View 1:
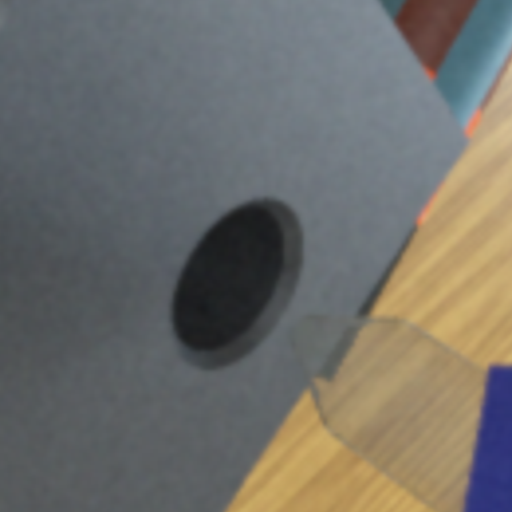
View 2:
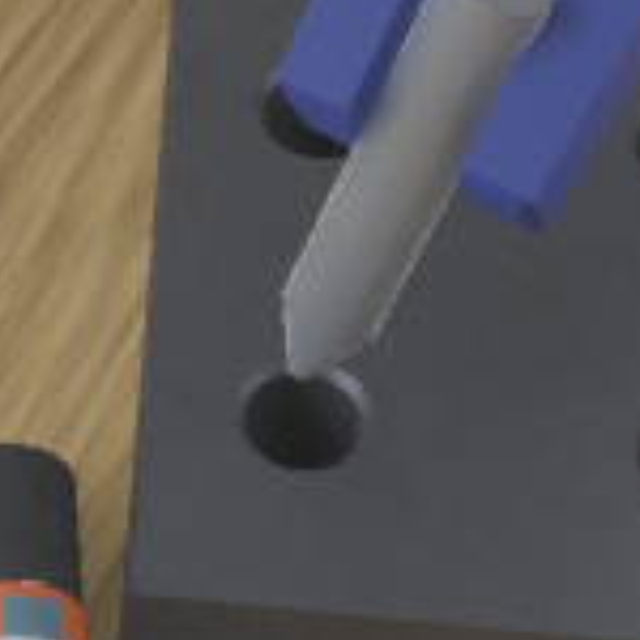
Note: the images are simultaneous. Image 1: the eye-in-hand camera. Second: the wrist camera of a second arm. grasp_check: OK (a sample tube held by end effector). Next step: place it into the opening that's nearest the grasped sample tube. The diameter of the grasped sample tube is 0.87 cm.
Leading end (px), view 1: [302, 330]
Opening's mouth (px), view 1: [239, 284]
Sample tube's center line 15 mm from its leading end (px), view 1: [447, 431]
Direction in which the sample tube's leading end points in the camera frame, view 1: [-0.69, -0.40, 0.60]
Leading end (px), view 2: [300, 371]
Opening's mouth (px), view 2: [303, 414]
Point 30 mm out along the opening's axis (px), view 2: [357, 188]
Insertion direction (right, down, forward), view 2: [-0.03, 0.43, 0.90]
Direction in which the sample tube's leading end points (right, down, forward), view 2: [-0.24, 0.50, 0.84]
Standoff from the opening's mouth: 5.4 mm
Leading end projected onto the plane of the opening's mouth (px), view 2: [291, 408]
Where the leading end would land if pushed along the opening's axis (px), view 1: [242, 298]
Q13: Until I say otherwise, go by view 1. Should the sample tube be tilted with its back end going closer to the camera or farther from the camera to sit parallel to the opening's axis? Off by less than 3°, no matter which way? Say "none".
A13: Farther
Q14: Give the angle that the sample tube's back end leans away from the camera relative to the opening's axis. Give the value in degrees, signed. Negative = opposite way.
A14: -12
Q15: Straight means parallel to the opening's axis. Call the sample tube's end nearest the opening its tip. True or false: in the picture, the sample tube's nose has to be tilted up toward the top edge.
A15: False
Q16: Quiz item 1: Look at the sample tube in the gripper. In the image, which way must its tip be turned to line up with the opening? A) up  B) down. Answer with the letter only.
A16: B
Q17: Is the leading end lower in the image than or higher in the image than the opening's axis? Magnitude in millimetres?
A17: Lower, 0.7 mm
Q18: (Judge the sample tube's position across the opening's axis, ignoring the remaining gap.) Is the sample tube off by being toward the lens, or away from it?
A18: Away from the lens, 1.0 mm.
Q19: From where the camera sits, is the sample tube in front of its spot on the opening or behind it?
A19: behind
